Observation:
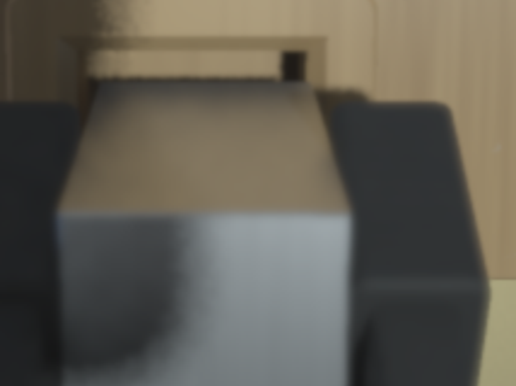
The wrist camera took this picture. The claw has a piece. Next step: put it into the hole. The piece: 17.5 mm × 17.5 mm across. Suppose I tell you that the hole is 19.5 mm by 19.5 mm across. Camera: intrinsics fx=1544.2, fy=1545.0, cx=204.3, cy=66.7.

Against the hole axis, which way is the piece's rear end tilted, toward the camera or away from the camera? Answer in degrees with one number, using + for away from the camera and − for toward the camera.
0
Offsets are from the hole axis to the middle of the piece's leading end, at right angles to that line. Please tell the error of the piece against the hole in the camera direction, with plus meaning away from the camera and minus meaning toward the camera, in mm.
+1 mm
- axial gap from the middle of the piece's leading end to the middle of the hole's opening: 1 mm
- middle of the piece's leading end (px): [205, 182]
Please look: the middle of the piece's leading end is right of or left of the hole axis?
right
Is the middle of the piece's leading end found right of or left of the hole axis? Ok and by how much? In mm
right, 1 mm
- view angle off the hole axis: 16°
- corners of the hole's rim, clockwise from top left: [75, 54], [308, 54], [305, 276], [79, 276]
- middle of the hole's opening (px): [191, 167]
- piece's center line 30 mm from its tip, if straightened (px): [205, 310]
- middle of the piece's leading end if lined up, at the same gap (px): [191, 170]
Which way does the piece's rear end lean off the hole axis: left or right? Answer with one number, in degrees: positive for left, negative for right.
0
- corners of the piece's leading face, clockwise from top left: [101, 81], [310, 81], [307, 280], [103, 280]
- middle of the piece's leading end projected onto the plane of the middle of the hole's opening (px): [205, 178]
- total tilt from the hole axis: 0°
